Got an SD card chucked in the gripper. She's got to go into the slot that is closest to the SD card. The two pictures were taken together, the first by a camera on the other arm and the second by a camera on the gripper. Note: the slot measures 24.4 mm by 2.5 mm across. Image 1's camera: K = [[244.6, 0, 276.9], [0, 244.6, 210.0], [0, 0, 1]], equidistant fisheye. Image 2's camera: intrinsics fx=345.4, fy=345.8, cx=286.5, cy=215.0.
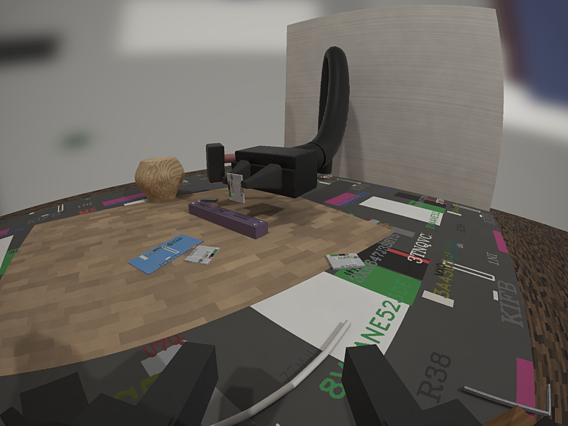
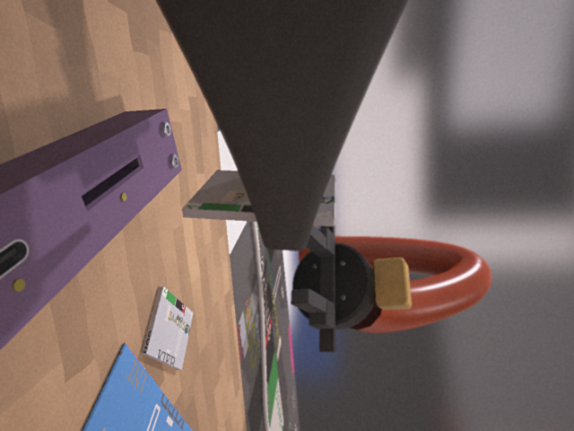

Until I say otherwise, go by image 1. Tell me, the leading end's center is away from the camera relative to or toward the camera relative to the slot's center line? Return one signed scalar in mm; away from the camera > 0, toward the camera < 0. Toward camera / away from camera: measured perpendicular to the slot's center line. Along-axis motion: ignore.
-3.0
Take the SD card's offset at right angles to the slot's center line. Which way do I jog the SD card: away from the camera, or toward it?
away
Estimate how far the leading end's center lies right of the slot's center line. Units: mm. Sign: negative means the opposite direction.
-2.6
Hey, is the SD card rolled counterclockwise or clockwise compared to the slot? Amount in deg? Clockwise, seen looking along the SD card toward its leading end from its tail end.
Clockwise, 2°
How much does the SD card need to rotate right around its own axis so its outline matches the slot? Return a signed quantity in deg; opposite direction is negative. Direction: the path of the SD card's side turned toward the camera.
2
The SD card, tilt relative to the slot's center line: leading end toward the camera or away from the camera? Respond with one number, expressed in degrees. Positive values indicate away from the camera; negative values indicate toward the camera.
2
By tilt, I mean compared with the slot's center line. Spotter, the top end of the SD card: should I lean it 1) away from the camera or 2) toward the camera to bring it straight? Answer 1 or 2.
1
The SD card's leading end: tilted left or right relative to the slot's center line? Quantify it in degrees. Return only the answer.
Right, 4°
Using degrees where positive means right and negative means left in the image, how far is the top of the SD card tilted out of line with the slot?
-4°
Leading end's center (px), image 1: [237, 201]
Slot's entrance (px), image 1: [239, 216]
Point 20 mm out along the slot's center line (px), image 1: [239, 200]
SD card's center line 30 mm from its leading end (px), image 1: [234, 176]
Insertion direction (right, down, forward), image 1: [-0.02, 0.94, 0.33]
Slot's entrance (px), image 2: [116, 179]
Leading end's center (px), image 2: [201, 190]
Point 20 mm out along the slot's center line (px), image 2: [195, 175]
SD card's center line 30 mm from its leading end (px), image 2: [326, 196]
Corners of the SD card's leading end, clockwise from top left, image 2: [216, 169], [217, 177], [182, 217], [181, 208]
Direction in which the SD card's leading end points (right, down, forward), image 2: [-0.99, -0.06, 0.12]
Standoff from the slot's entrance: 20.5 mm
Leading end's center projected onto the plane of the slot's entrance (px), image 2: [122, 193]
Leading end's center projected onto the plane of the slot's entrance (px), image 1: [237, 217]
